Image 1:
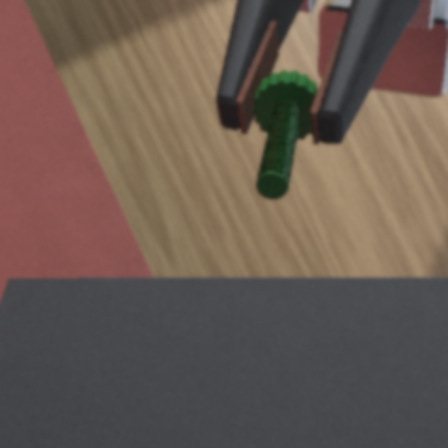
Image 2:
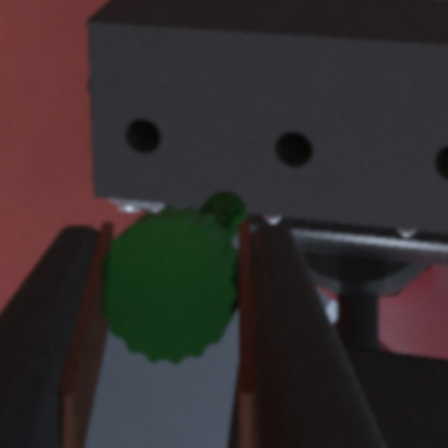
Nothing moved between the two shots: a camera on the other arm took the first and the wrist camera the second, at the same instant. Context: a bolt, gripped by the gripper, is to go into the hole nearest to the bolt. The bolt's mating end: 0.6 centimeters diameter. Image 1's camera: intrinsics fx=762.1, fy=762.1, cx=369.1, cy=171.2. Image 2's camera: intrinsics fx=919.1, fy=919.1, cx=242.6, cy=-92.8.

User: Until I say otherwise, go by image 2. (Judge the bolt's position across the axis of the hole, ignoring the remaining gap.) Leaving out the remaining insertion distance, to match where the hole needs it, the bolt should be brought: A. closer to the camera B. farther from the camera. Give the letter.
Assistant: B
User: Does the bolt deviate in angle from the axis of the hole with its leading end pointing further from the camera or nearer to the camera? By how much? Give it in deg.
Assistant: Further, 17°
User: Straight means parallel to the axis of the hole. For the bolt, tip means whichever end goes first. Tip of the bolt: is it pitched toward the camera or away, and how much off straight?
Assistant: Away, 17°
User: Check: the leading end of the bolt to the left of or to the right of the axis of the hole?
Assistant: Left
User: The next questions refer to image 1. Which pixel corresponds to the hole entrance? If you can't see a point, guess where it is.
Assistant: [291, 325]
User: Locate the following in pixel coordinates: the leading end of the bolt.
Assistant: [272, 186]
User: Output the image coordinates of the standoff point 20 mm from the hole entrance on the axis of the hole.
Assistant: [297, 215]
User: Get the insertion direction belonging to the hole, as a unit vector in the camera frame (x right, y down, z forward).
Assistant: [0.01, 0.75, -0.66]
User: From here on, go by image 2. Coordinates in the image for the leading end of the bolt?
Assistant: [225, 212]
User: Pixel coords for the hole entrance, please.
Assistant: [293, 149]
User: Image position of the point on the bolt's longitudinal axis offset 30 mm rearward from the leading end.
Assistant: [174, 278]
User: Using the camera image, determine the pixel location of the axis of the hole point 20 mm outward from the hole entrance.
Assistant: [275, 210]
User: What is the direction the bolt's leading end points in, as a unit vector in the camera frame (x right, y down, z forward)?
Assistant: [0.16, 0.09, 0.98]
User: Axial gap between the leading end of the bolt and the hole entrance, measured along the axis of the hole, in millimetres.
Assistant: 30 mm
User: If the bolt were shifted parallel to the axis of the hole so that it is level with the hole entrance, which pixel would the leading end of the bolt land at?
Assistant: [263, 118]
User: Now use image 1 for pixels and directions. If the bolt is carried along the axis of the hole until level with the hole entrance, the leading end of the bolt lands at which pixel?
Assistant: [257, 342]
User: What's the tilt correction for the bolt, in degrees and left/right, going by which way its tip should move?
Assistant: 3° right
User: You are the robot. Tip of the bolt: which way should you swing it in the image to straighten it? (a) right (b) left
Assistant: a
